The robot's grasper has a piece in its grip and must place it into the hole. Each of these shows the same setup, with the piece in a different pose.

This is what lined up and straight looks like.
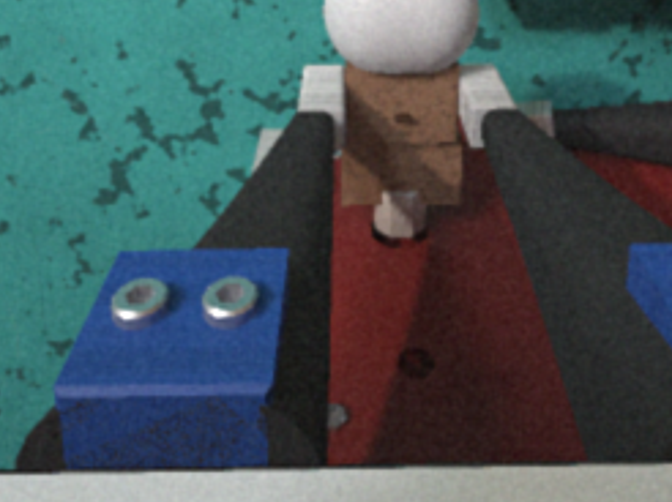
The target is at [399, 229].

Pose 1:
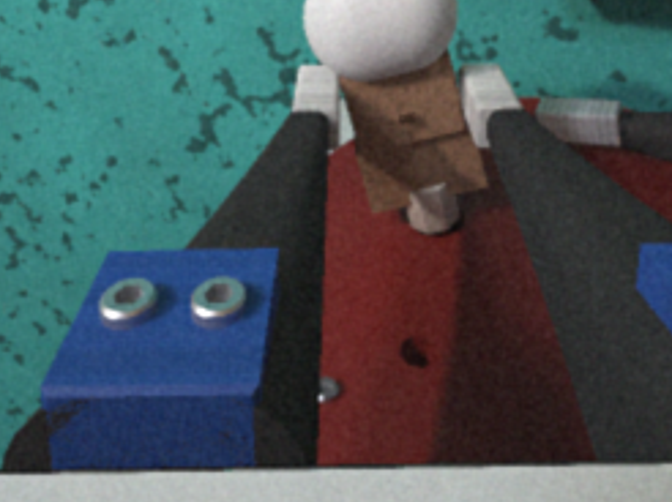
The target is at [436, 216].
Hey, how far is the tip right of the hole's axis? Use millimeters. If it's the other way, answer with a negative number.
-0.2

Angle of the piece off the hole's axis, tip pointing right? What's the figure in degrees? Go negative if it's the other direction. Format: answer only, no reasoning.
14
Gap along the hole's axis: 1.4 mm

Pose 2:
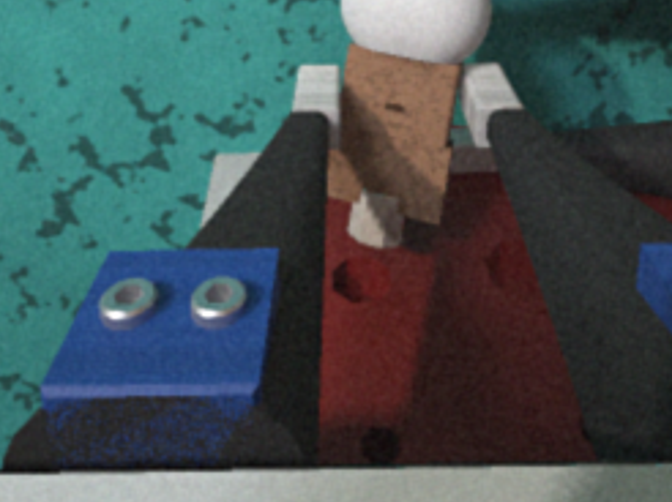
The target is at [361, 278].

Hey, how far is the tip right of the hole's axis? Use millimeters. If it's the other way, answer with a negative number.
2.8

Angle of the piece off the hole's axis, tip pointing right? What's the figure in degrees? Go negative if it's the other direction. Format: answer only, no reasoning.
-10
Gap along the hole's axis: 8.9 mm

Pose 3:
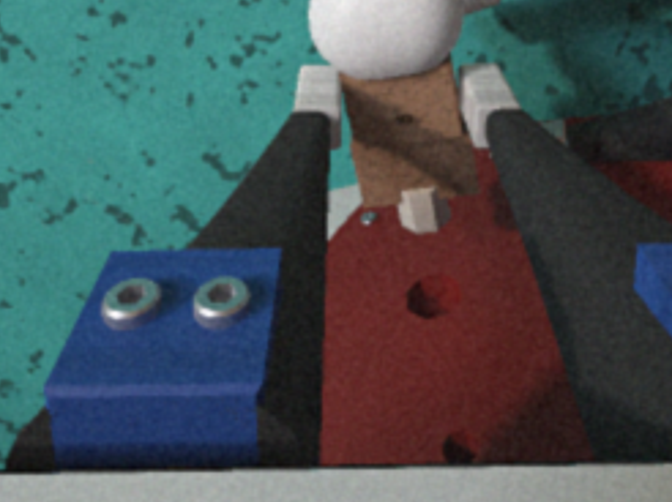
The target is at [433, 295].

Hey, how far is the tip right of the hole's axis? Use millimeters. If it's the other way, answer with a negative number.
3.3

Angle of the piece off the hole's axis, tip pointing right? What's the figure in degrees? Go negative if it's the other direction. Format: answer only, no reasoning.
-4
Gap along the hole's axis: 19.3 mm

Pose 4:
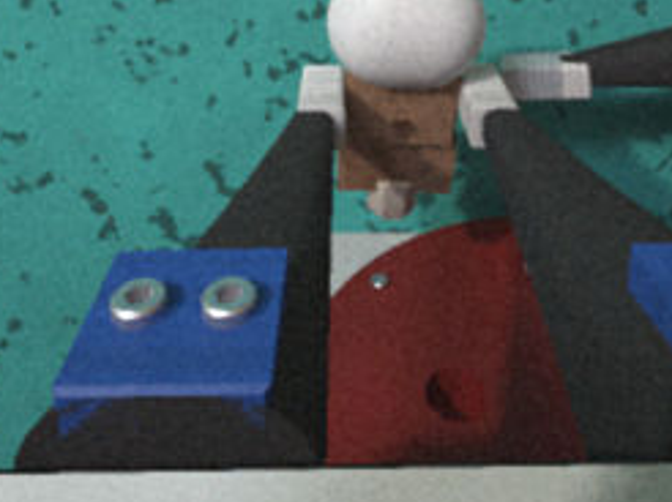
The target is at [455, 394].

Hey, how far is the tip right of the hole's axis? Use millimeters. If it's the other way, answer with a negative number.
-16.3

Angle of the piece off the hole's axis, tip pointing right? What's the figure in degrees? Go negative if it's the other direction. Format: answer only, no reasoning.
-2
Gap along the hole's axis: 28.6 mm

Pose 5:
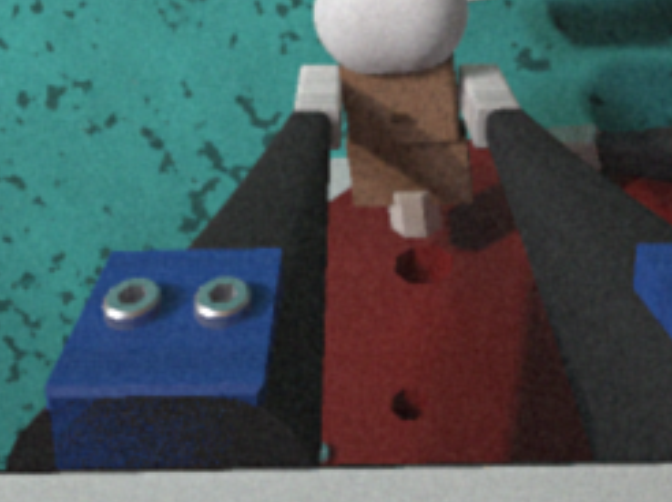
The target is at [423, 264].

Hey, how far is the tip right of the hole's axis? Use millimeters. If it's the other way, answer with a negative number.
0.0

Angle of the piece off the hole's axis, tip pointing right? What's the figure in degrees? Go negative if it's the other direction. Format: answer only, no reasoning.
0
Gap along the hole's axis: 10.1 mm

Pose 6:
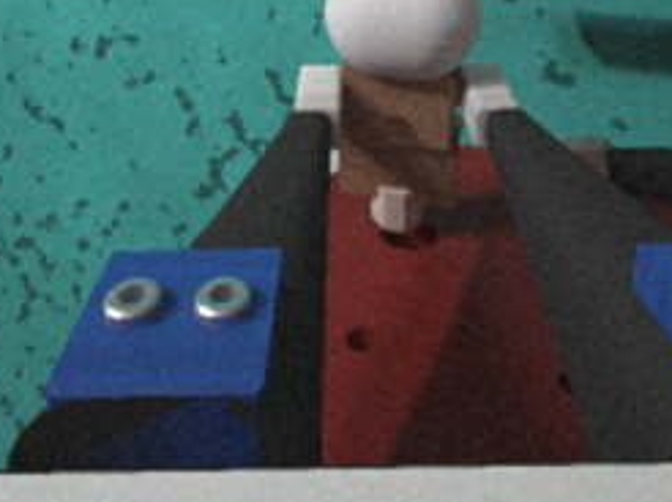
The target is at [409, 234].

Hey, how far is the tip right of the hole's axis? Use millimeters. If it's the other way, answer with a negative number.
-2.6

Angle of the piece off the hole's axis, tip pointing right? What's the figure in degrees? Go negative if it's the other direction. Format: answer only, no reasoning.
-2
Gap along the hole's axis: 3.9 mm

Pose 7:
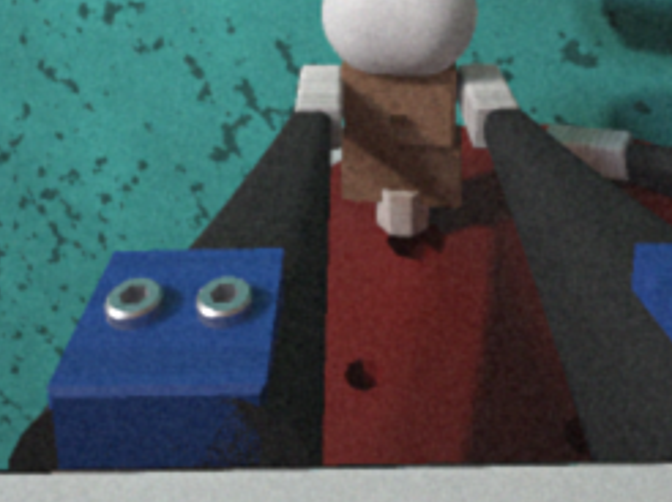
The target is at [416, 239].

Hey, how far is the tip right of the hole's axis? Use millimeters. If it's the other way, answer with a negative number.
-2.9

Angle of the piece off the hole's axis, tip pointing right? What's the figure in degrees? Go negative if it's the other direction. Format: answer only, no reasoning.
0
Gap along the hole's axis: 2.2 mm
